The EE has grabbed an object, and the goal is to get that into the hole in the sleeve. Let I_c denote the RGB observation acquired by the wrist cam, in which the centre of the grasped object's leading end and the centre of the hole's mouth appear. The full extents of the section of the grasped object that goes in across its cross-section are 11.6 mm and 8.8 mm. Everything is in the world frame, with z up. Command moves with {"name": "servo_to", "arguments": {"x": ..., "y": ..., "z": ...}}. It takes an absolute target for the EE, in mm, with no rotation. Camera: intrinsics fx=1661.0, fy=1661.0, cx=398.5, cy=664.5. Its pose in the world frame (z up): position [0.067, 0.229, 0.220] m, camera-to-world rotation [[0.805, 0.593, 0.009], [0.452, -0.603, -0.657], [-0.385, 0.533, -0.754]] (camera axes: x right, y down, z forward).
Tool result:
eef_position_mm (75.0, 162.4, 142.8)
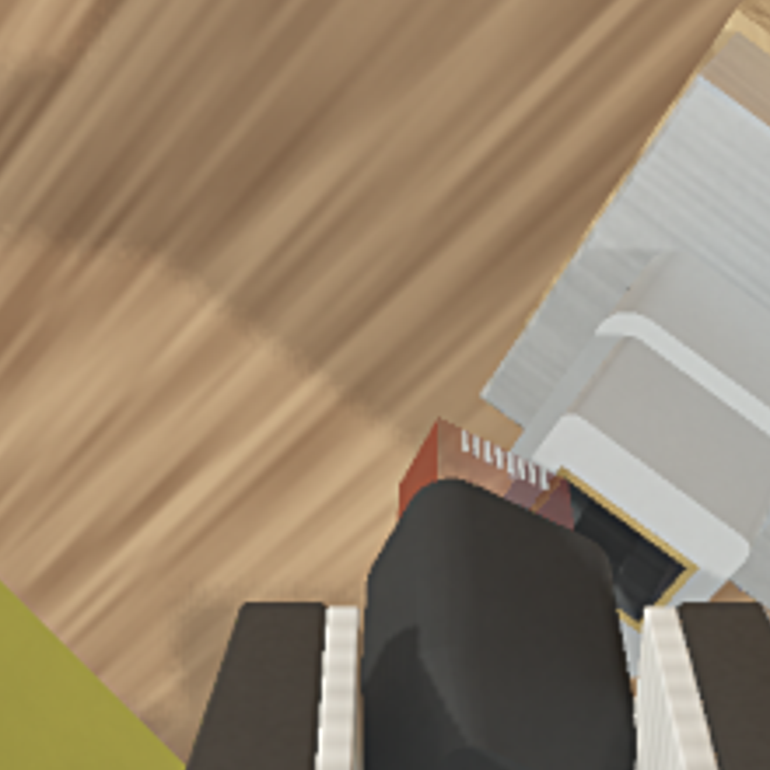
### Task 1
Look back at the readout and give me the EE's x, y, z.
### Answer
(75.0, 162.4, 142.8)

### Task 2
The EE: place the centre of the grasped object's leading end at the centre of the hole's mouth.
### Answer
{"name": "servo_to", "arguments": {"x": 86.1, "y": 162.0, "z": 140.2}}
